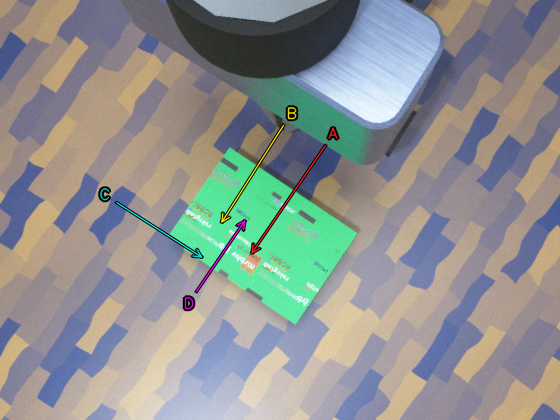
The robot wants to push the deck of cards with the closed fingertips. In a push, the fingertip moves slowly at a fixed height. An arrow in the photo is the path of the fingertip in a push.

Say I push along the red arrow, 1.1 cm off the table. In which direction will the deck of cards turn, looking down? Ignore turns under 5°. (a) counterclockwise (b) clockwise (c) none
c

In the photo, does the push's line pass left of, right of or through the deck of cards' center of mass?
Through it

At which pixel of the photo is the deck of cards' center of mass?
(263, 237)

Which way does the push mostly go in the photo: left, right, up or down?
down

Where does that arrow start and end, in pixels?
From (325, 145) to (252, 252)
